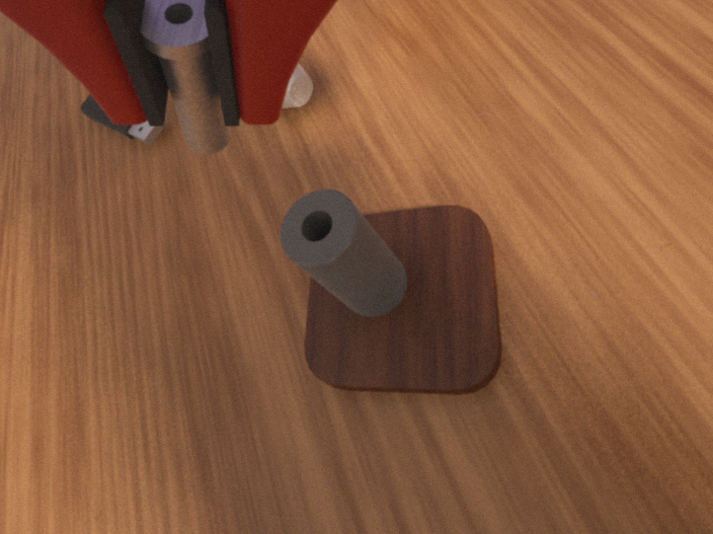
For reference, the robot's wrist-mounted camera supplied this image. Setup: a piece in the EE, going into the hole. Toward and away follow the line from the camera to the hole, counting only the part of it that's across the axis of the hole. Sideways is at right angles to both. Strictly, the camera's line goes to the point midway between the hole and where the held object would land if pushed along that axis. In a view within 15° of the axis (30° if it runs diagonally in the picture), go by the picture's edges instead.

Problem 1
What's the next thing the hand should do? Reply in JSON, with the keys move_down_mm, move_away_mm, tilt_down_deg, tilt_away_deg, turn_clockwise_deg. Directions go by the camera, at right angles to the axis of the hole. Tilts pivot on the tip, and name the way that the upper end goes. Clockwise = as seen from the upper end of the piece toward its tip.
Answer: {"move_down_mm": -1.9, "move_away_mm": 2.7, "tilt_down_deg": 18, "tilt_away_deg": 21, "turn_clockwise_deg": 0}
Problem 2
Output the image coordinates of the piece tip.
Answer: x=208, y=134
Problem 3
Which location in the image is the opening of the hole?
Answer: x=316, y=225
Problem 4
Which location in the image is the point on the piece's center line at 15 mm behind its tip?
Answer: x=191, y=65
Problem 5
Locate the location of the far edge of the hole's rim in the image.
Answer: x=306, y=216
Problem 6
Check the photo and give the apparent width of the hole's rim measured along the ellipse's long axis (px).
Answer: 34
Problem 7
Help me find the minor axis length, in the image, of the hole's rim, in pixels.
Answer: 28
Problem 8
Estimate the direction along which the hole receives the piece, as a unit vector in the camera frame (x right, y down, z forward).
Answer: [0.45, 0.47, 0.76]
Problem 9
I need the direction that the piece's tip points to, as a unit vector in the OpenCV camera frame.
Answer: [0.00, 0.45, 0.89]
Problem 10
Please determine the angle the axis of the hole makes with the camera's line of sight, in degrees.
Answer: 35
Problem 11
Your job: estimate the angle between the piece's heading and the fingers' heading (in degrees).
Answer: 0
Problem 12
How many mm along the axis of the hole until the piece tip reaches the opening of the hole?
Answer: 38.3 mm
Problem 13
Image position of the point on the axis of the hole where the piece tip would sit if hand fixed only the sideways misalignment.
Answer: x=208, y=116
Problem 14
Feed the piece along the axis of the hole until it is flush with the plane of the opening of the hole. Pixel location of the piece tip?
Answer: x=317, y=240
